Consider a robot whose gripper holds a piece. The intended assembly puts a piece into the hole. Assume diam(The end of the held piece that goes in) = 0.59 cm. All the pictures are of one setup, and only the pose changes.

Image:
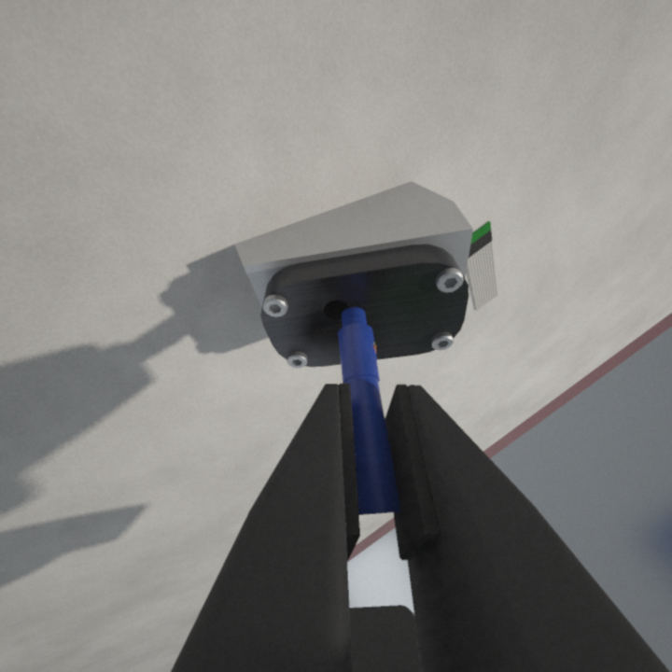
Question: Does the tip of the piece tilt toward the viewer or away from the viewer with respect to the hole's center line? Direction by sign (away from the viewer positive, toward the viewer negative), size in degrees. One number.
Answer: -15
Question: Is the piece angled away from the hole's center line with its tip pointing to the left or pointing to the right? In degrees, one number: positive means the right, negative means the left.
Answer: -2
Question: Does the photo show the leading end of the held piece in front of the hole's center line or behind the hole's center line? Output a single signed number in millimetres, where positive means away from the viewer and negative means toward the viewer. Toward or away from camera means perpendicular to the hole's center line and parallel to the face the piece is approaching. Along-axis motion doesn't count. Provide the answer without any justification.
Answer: 0.6
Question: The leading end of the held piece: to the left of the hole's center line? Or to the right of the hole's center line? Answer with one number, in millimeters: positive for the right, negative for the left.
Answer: 4.2

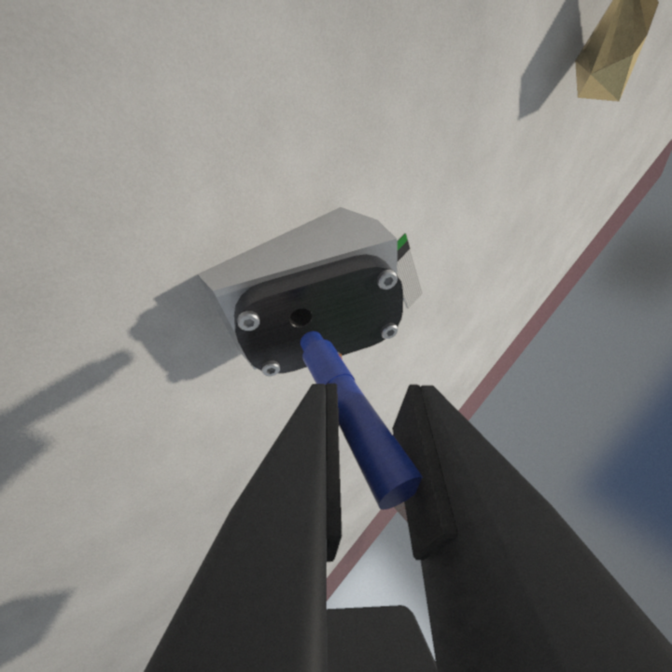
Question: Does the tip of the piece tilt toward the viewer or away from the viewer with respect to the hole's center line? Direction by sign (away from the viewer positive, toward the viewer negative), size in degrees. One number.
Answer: 0
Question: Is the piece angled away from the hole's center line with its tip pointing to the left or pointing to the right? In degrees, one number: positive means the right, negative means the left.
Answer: -8
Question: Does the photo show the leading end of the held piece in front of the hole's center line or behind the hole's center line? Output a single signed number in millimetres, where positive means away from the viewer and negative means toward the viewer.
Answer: -1.1
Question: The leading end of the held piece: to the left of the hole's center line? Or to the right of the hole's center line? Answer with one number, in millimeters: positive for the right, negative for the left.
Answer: 0.6

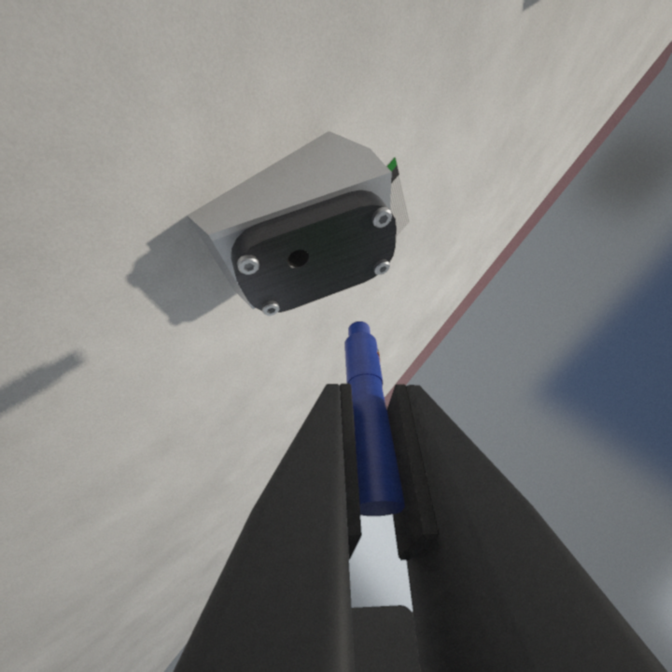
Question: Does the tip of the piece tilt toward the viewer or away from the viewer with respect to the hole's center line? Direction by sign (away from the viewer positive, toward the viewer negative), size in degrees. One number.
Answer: 15
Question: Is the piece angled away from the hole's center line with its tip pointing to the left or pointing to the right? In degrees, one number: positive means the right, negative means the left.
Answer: 15
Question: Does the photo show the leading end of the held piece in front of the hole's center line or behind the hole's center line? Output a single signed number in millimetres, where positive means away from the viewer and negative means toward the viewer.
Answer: 4.9
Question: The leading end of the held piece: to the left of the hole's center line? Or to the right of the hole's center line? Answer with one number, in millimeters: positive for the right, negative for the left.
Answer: 7.1

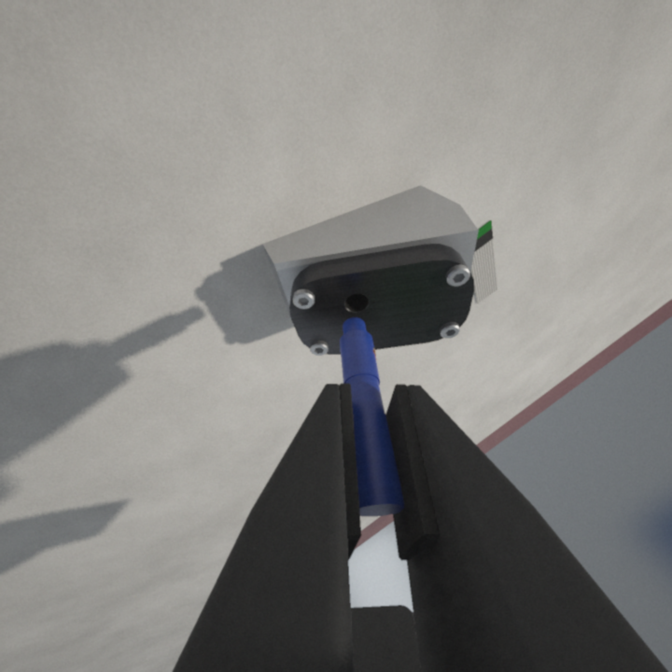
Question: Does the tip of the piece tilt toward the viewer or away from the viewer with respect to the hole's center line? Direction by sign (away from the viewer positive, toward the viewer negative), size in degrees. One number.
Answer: -3
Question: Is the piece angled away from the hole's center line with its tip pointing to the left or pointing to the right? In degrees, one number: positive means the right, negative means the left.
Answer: -1
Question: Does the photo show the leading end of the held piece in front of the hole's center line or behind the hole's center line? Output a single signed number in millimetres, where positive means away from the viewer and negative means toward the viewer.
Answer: -0.3
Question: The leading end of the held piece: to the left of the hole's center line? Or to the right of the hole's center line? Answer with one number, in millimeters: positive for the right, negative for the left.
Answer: -1.5
